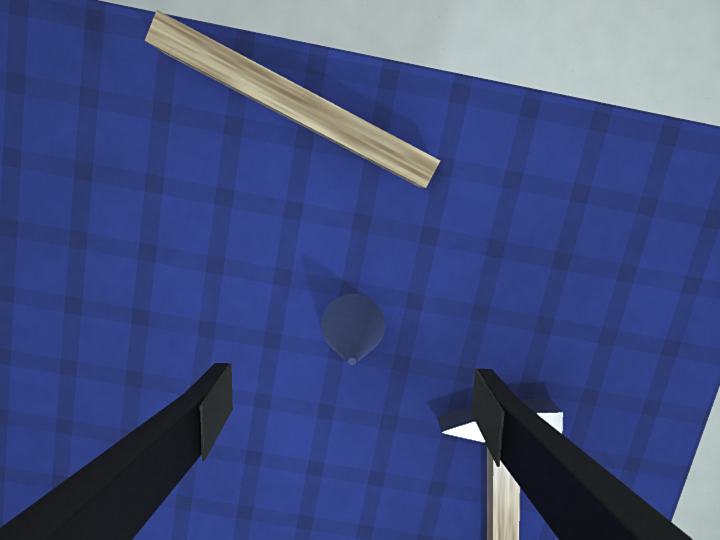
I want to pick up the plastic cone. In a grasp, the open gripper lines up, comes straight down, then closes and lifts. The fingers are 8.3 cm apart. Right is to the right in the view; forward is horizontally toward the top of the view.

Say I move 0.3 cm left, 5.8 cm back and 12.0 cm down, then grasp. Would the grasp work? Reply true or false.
false

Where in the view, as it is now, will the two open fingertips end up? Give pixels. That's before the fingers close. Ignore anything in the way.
(282, 390) and (416, 393)
